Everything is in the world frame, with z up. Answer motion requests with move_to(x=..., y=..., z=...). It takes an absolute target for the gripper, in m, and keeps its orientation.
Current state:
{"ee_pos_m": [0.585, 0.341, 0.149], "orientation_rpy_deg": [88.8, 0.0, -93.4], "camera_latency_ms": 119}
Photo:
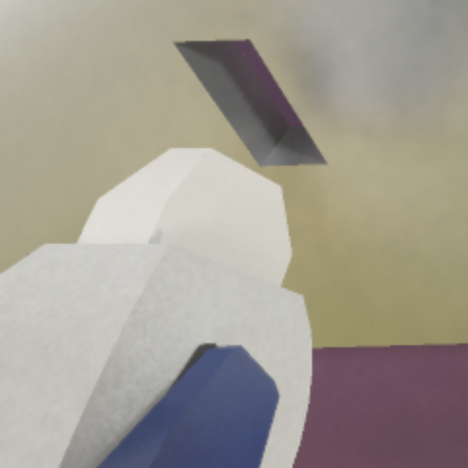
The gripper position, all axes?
[0.585, 0.341, 0.149]
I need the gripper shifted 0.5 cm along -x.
move_to(x=0.580, y=0.341, z=0.149)
